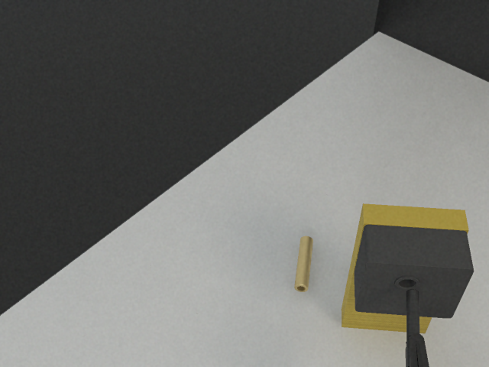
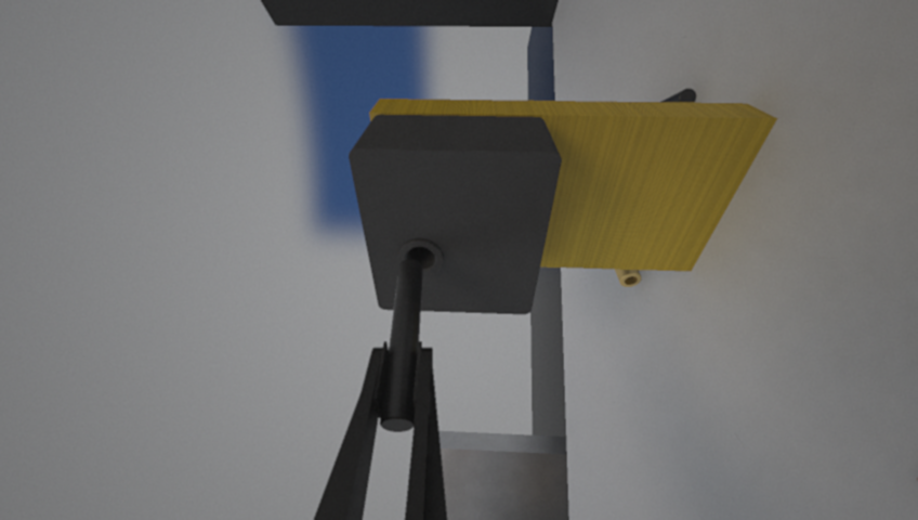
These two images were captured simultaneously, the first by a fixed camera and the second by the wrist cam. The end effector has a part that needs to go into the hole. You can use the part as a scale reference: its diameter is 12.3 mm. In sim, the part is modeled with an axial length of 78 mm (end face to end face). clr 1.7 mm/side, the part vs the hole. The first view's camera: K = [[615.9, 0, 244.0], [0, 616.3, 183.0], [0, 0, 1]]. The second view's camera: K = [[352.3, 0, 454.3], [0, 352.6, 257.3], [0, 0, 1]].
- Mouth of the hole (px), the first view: x=407, y=284
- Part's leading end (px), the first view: x=412, y=291
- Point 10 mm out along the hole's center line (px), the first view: x=408, y=292
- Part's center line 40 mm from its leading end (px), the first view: x=413, y=329
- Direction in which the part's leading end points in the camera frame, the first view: [0.15, -0.78, 0.60]
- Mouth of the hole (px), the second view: x=420, y=259
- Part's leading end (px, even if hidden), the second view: x=410, y=267
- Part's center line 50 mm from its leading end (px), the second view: x=403, y=353
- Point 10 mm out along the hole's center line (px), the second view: x=418, y=271
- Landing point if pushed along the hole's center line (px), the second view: x=413, y=253
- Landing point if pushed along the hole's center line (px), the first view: x=411, y=282

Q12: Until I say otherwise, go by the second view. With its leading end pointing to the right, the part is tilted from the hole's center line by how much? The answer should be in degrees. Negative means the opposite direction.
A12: -5

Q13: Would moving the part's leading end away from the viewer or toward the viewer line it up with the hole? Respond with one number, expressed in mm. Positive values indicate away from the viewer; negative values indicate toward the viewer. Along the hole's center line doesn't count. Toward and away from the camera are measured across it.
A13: 3

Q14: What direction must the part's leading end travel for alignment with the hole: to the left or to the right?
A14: Right

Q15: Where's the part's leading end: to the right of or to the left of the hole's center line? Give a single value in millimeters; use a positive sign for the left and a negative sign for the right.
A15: 4

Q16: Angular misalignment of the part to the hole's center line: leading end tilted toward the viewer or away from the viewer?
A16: Toward

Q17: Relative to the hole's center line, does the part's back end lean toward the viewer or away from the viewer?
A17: Away
